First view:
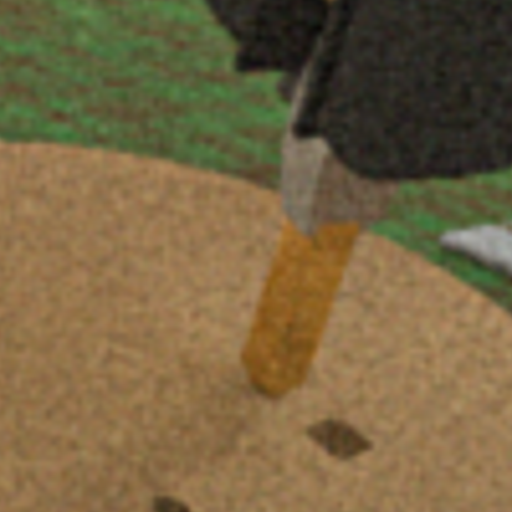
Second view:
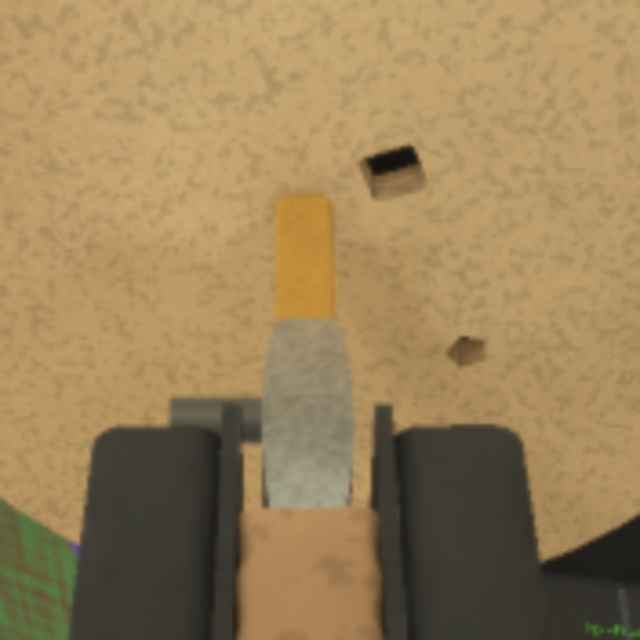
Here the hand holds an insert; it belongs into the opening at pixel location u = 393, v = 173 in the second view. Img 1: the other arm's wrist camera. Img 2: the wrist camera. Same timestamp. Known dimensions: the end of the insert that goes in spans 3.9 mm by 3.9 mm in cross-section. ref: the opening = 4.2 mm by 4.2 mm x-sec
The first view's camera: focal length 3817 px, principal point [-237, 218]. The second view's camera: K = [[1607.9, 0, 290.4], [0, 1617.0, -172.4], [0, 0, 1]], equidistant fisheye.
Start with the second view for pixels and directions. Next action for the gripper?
Roll the insert 20° counterclockwise, as seen from its tail end. Shift the insert 6 mm right and 2 mm towards the camera. Then guide it straight in.

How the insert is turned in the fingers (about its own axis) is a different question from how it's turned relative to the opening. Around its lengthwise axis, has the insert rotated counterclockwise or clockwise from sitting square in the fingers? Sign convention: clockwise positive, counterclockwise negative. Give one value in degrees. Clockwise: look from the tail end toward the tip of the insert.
0

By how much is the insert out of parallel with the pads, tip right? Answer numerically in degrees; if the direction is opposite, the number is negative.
0

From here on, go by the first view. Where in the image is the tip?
[267, 387]

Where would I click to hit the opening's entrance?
[338, 438]

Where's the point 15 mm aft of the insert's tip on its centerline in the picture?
[324, 218]

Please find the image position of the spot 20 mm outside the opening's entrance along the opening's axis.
[419, 210]

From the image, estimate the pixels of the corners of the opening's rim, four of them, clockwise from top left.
[298, 430], [334, 415], [377, 446], [341, 461]

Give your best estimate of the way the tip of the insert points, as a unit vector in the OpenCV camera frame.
[-0.20, 0.83, 0.52]

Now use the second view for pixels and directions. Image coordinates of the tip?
[304, 205]

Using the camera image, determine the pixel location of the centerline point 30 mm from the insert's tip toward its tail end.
[307, 527]

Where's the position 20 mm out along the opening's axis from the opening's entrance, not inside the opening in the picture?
[410, 371]

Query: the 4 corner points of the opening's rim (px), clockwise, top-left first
[356, 160], [412, 143], [430, 187], [374, 203]

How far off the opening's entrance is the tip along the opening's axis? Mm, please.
0 mm

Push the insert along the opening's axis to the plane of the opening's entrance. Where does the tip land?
[304, 203]

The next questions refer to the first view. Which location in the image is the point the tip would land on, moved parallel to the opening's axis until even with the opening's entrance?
[266, 389]

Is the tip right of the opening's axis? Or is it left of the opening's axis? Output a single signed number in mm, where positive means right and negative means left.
-6

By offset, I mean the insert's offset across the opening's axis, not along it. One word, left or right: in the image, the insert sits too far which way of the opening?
left
